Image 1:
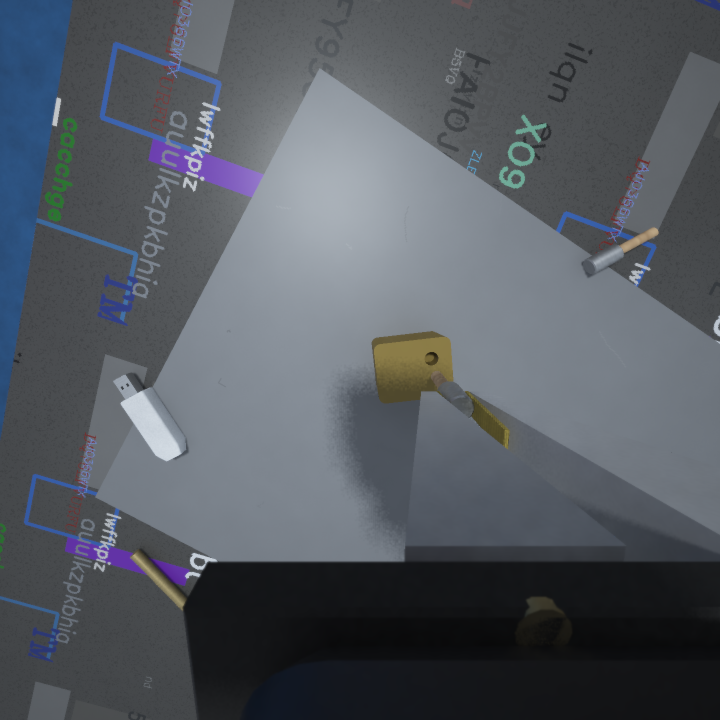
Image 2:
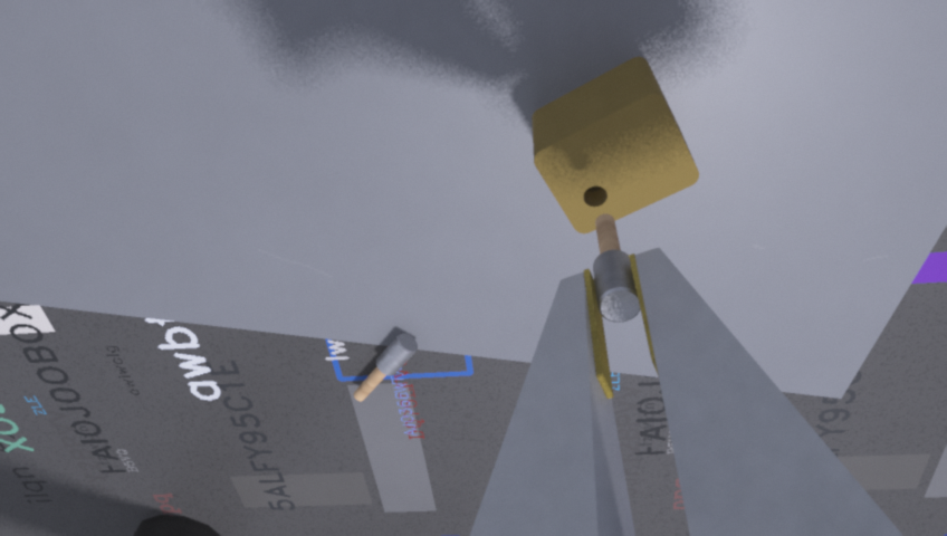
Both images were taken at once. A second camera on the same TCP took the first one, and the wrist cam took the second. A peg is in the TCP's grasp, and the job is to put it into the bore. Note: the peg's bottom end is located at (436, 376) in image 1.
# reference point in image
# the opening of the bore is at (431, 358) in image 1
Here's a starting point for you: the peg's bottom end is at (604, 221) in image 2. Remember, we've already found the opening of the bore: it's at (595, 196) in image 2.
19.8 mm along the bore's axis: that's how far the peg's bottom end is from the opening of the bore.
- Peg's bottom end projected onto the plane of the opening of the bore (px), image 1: (427, 366)
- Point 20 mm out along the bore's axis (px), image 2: (602, 237)
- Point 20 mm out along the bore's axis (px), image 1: (441, 367)
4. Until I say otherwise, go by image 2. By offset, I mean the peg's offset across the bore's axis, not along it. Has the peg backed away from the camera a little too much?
No
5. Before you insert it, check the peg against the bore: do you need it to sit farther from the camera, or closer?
Farther
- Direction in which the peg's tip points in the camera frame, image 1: [0.01, -0.24, 0.97]
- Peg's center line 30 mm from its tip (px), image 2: (617, 290)
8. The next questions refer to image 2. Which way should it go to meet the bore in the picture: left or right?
Left
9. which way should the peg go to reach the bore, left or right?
left
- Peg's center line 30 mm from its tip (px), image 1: (456, 402)
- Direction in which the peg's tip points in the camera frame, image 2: [0.06, -0.54, 0.84]
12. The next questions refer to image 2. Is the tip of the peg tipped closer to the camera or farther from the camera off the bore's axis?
Farther
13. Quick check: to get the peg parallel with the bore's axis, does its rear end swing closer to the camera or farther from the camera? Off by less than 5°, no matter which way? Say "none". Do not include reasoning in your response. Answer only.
none
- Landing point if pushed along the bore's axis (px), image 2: (597, 182)
